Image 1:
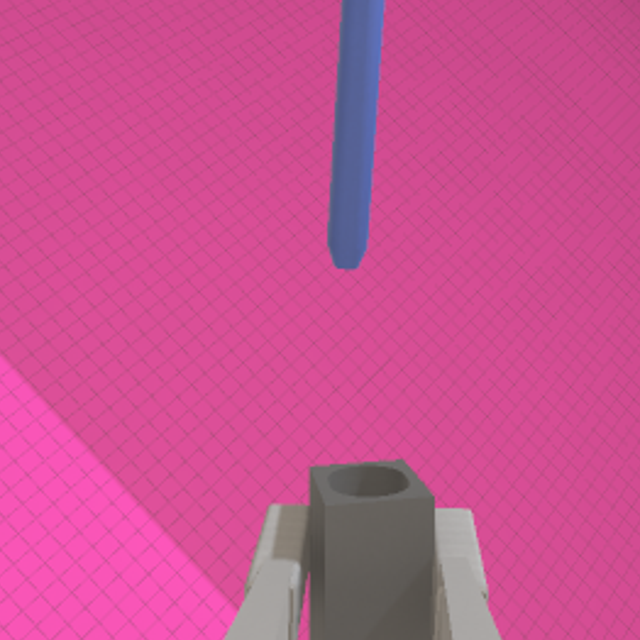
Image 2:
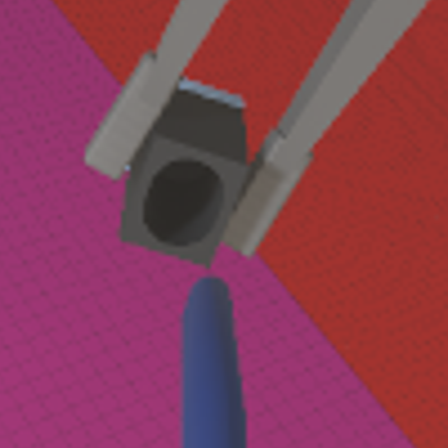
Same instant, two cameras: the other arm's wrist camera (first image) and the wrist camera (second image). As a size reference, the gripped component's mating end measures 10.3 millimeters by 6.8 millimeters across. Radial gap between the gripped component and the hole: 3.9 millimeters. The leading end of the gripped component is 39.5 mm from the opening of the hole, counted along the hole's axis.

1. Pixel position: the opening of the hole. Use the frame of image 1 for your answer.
(368, 480)
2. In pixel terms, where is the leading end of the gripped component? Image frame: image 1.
(345, 266)
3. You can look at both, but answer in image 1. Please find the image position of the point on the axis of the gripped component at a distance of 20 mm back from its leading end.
(352, 155)
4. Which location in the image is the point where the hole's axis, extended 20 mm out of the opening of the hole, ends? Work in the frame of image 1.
(368, 372)
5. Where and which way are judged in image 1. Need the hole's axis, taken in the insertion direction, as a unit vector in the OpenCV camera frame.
[0.00, 1.00, 0.01]
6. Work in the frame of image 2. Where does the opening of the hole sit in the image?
(183, 203)
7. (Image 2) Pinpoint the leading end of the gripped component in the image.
(206, 298)
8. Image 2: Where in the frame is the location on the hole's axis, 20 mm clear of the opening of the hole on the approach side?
(182, 245)
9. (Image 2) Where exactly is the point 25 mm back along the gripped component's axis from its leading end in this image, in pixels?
(209, 349)
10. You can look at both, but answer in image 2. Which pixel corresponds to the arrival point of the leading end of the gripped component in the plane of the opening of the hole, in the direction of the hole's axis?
(205, 208)
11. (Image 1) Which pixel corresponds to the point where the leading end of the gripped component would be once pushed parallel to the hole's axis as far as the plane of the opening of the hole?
(345, 482)
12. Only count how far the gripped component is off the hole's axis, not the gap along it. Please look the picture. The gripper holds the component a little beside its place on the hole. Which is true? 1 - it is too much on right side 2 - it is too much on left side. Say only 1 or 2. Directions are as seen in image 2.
1
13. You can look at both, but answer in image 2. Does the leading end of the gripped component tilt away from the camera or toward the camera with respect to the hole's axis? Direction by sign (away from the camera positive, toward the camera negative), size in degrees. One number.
9
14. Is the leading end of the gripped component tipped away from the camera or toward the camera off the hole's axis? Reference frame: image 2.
Away
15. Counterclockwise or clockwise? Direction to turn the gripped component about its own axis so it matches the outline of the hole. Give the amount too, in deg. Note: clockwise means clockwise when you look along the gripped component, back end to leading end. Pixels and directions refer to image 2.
1 degree clockwise
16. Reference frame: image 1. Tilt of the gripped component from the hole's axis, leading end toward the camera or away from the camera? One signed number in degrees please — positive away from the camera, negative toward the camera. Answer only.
8
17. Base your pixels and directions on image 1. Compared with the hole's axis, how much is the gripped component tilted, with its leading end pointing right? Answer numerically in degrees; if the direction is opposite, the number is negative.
-4
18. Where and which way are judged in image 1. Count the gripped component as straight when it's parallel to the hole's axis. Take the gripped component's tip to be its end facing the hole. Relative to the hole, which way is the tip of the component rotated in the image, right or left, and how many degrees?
Left, 4 degrees
